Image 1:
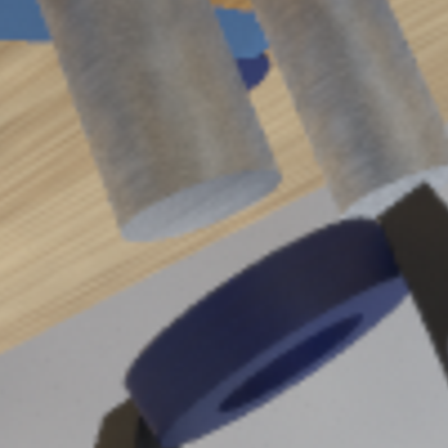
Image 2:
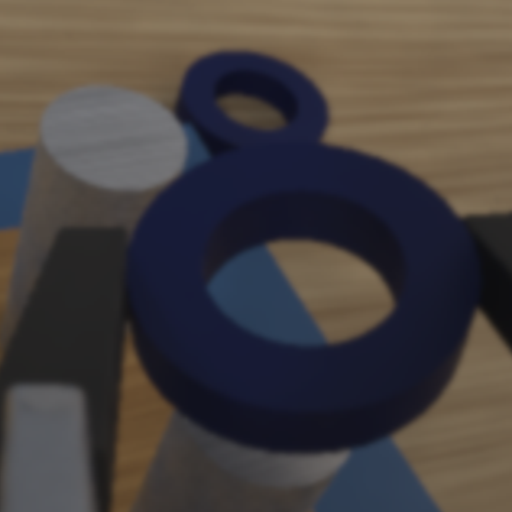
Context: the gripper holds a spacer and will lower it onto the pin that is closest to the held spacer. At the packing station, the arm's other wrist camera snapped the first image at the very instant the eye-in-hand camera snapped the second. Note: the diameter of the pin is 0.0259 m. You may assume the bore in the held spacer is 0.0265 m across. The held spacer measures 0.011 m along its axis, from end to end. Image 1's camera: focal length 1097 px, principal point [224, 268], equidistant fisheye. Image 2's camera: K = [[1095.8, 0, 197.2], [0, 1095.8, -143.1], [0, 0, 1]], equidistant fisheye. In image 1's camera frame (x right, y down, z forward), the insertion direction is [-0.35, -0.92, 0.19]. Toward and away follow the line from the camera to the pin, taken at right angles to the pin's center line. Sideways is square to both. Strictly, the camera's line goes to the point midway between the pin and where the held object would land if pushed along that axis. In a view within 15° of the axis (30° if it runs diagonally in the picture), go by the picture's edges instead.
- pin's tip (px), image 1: [202, 207]
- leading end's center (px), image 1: [251, 306]
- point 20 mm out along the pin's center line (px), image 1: [249, 329]
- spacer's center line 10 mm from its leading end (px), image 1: [287, 359]
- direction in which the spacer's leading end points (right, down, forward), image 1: [-0.54, -0.81, 0.25]
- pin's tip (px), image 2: [270, 410]
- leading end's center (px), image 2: [298, 312]
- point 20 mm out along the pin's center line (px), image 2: [313, 331]
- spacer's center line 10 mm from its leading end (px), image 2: [304, 267]
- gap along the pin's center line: 15.9 mm
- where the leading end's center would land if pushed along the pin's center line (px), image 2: [267, 376]
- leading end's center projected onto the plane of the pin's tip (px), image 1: [215, 211]
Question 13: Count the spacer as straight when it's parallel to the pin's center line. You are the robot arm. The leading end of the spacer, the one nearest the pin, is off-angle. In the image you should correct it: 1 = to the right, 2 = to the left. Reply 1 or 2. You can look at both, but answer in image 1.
1
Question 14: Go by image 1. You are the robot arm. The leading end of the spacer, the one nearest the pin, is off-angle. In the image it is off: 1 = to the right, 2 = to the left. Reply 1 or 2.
2
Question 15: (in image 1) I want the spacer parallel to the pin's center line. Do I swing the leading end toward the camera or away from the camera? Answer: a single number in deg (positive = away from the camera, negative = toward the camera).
-4
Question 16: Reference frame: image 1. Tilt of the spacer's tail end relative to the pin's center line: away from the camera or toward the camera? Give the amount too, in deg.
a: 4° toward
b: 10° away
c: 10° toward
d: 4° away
a
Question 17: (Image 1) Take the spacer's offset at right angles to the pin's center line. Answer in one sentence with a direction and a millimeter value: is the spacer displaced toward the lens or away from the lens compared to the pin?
It is displaced 5.9 mm away from the lens.
